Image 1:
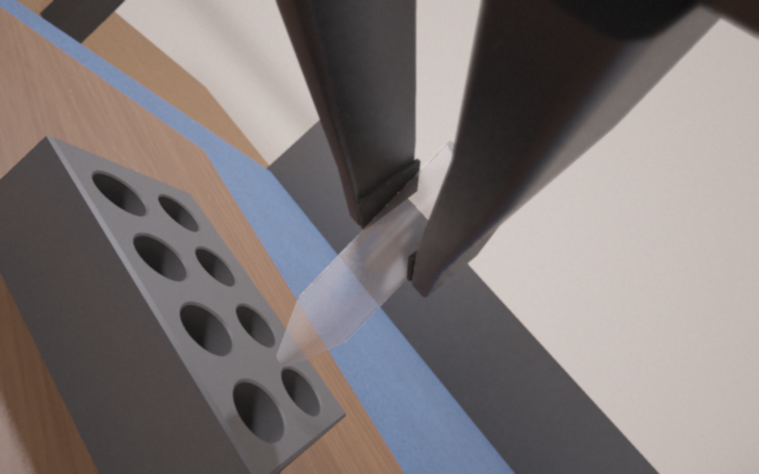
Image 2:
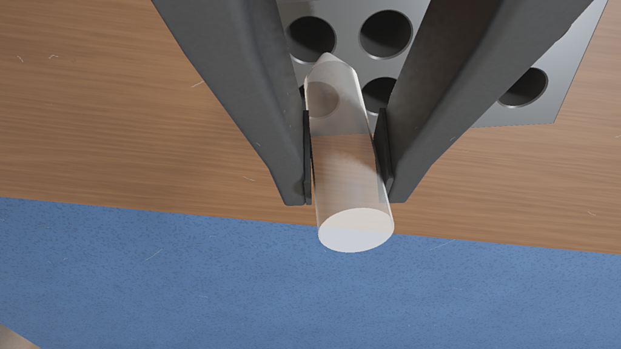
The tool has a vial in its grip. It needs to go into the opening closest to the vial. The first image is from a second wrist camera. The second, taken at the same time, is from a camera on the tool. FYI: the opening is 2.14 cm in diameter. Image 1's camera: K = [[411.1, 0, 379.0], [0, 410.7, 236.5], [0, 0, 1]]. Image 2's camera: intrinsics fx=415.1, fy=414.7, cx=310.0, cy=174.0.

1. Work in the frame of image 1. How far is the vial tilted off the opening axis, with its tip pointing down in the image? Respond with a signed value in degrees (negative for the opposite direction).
+5

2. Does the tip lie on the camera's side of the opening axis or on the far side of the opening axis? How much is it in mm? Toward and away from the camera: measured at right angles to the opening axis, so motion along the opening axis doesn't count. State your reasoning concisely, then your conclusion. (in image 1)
Image 1: tip at (282, 360), opening at (261, 409)
Image 2: tip at (326, 58), opening at (309, 41)
Let g be the gap along the axis, d the offset away from image 1's camera, and s the offset downward in image 1
s ≈ -7.0 mm
In image 1 it looks 13.1 mm out along the axis: 0.87 g + 0.49 d + 0.01 s = 13.1
In image 2 it looks 6.0 mm out along the axis: 0.5 g + 0.82 d + 0.27 s = 6.0
Solving: g = 14.8 mm, d = 0.6 mm
Final answer: 0.6 mm to the far side

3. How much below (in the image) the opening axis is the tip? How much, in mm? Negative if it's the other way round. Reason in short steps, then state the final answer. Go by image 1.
Tip at (282, 360), opening at (261, 409)
Gap along the axis ≈ 14.7 mm
Pushed straight in, it lands at (247, 390)
Its miss has a component of 22.8 px up in the image
Scale that way ≈ 3.25 px/mm
Offset = 22.8 / 3.25 = 7.0 mm
Final answer: -7.0
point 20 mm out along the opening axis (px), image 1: (309, 367)
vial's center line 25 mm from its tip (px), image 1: (338, 302)
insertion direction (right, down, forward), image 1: [-0.75, 0.66, 0.05]
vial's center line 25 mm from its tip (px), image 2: (333, 96)
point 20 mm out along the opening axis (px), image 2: (308, 68)
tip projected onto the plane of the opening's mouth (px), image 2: (326, 38)

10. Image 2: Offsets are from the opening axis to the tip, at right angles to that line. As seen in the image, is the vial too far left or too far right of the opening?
Too far right

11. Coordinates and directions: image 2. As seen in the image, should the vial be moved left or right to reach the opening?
Left
